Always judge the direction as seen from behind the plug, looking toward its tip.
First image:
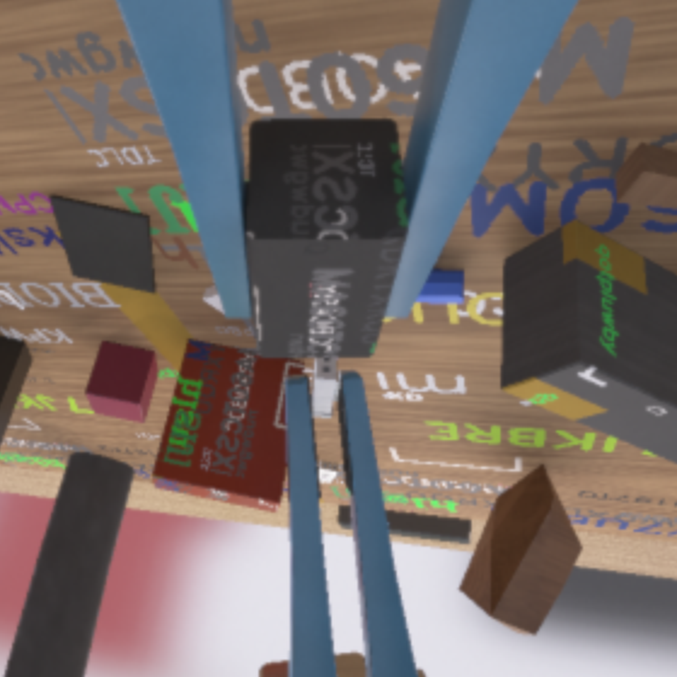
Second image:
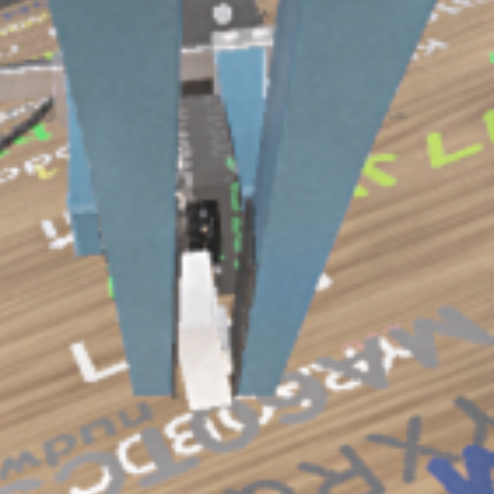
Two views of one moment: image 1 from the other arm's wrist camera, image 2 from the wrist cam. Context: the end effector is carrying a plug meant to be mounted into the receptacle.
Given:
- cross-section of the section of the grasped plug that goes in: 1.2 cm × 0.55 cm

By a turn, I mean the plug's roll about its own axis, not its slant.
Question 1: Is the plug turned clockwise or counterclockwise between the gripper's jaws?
counterclockwise
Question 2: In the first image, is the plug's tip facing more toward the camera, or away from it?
toward
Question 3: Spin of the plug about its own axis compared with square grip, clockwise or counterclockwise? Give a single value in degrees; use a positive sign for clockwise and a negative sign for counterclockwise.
-11
